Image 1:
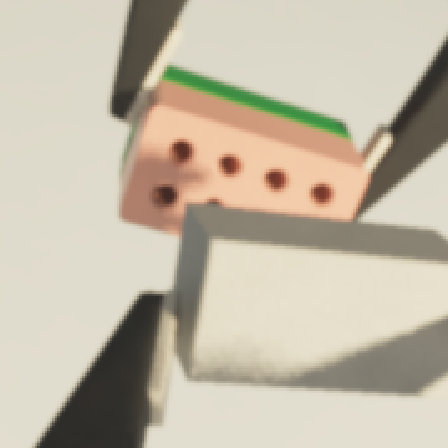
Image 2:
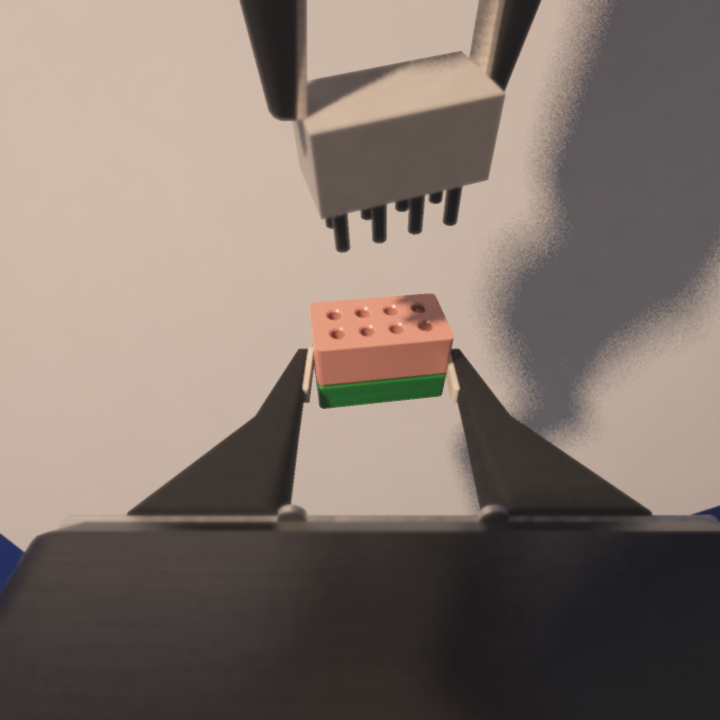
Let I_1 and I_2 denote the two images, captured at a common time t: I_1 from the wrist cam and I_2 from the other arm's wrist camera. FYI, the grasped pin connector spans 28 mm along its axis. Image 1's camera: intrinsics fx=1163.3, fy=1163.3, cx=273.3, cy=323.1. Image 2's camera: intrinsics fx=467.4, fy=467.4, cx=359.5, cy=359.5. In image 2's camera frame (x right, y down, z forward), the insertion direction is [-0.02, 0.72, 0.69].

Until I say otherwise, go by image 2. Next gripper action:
Swing the grasped pin connector's rear end 3° to the right and 12° away from the viewer, pivoting on its leading end. Twist it 8° clockwise, as seen from its rear end. Move the grasped pin connector 1.3 mm to the left and 6.6 mm away from the viewer. Then push it straight in.
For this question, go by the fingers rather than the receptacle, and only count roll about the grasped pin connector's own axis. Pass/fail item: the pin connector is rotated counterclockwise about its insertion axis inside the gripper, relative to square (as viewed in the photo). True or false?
False
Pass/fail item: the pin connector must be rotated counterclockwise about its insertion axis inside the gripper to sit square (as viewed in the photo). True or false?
True
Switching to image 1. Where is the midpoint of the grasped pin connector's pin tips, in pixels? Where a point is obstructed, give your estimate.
(278, 250)
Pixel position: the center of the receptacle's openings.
(243, 195)
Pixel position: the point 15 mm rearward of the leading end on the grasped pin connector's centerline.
(308, 287)
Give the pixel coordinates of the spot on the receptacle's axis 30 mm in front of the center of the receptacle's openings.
(259, 283)
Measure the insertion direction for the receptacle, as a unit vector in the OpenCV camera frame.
[-0.10, -0.51, 0.86]
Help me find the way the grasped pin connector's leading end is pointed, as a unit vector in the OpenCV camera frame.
[-0.24, -0.36, 0.90]
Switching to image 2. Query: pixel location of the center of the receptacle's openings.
(379, 320)
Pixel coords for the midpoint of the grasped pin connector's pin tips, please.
(390, 222)
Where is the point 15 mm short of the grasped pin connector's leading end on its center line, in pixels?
(391, 158)
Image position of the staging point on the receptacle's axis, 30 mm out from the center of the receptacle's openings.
(385, 217)
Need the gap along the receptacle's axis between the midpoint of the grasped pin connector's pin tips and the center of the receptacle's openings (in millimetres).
32.2
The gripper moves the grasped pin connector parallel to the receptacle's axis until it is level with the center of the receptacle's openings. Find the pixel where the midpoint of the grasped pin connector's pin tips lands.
(383, 335)
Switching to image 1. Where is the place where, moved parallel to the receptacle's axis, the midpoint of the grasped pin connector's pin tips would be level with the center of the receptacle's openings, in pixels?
(259, 159)
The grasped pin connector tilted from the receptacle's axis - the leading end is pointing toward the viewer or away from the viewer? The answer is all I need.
away
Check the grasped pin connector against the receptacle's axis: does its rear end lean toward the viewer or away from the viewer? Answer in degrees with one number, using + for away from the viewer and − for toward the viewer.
-7
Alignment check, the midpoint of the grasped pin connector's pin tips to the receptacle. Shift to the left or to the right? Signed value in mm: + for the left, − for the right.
3.6
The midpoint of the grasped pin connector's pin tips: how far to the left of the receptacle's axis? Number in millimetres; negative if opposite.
-3.6
